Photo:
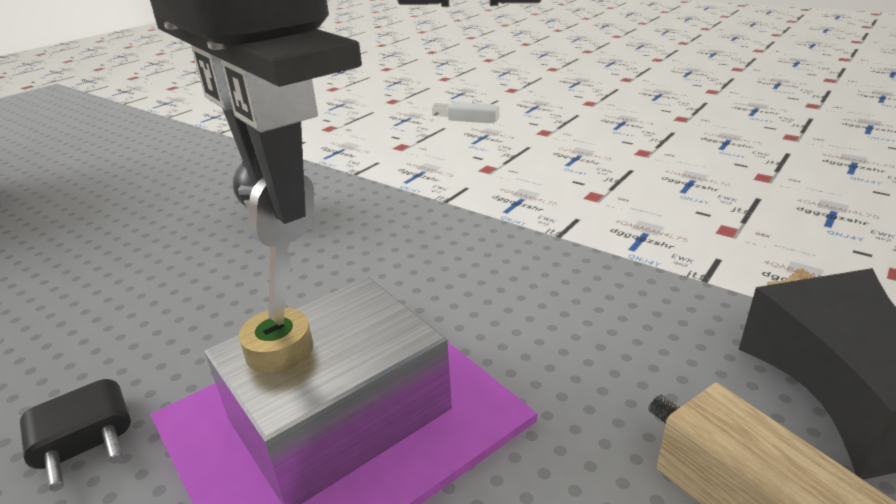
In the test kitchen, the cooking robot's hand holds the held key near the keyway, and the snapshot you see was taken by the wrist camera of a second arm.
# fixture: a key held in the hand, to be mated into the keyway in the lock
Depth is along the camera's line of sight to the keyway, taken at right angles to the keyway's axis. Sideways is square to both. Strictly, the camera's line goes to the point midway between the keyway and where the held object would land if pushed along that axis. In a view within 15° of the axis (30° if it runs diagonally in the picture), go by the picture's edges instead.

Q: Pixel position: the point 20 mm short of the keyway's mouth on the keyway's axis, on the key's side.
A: (261, 280)
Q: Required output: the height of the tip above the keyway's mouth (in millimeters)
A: 1.3 mm
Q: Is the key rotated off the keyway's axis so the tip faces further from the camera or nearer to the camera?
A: nearer
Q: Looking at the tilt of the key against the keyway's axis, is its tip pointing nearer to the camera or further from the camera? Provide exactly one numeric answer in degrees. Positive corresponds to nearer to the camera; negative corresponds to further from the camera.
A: 4
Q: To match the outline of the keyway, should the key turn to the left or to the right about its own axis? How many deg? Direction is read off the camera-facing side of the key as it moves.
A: left, 16°
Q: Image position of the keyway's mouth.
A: (273, 328)
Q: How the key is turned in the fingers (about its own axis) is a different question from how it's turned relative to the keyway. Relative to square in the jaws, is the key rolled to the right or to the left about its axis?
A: right
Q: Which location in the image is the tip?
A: (278, 323)
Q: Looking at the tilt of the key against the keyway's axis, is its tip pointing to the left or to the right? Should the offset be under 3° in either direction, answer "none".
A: left
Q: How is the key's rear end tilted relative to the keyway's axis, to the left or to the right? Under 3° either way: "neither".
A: right
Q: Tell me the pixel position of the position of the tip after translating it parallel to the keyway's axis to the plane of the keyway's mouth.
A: (279, 326)
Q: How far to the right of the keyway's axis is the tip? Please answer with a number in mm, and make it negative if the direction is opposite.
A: 2.0
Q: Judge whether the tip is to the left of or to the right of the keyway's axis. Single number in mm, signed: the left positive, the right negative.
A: -2.0
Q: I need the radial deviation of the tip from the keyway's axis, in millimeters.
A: 2.1 mm
